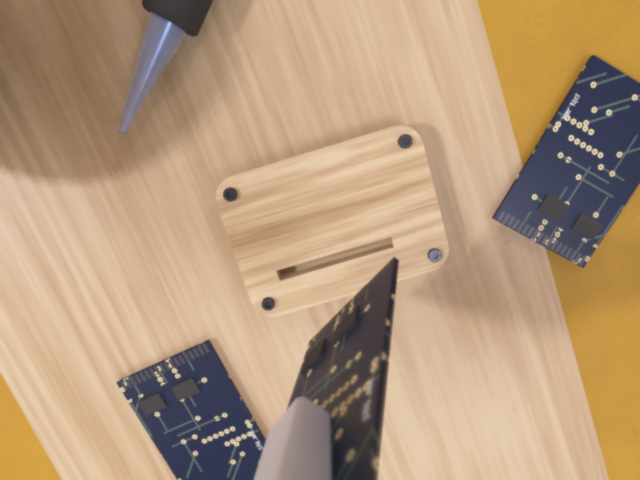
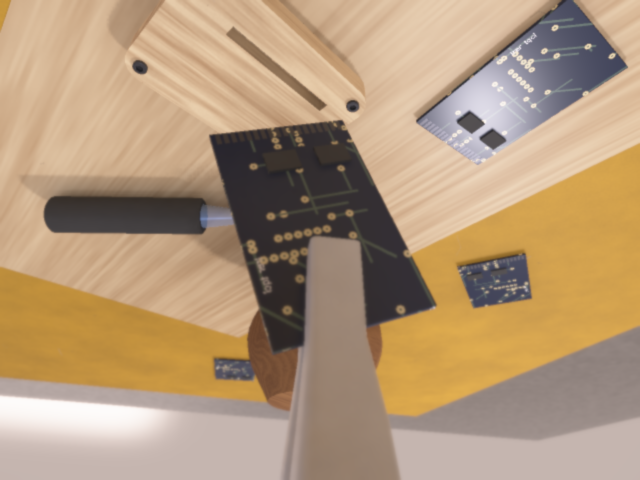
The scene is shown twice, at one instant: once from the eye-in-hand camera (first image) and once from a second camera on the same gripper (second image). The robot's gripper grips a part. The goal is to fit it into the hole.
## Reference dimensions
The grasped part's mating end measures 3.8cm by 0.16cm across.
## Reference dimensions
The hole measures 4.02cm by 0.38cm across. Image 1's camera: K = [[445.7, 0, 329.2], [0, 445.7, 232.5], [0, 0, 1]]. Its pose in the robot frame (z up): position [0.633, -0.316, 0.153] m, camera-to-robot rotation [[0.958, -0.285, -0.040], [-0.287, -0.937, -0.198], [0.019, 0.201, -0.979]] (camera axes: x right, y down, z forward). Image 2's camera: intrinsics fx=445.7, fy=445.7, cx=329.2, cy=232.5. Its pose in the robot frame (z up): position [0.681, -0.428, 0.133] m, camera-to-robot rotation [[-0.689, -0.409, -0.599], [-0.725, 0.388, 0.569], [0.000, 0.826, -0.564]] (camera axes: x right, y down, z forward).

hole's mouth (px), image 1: (334, 259)
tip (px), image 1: (351, 303)
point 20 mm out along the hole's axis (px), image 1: (337, 276)
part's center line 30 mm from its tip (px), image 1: (330, 387)
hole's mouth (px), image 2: (280, 72)
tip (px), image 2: (278, 128)
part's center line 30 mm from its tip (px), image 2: (313, 214)
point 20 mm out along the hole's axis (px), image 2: (276, 114)
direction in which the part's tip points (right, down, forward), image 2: [-0.34, -0.81, 0.48]
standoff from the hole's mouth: 31.4 mm
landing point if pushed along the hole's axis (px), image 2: (285, 59)
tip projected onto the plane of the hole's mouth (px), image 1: (344, 270)
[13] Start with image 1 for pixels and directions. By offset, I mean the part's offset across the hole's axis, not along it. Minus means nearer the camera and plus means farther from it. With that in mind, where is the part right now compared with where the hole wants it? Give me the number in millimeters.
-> +4.4 mm
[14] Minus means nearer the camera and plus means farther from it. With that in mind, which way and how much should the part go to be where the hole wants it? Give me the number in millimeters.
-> -4.4 mm
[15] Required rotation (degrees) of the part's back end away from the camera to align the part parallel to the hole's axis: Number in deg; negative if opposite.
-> -14
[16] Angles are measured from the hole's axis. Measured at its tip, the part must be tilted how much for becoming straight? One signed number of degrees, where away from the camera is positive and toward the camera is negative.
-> +14°
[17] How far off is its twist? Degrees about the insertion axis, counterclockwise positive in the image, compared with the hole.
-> +36
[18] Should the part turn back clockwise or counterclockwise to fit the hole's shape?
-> clockwise
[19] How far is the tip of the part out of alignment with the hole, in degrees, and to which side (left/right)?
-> 14 degrees, right
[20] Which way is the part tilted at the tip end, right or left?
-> Right
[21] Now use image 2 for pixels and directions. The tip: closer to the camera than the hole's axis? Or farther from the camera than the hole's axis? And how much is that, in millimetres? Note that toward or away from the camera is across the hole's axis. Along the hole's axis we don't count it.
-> closer, 5.0 mm
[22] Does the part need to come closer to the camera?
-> No.
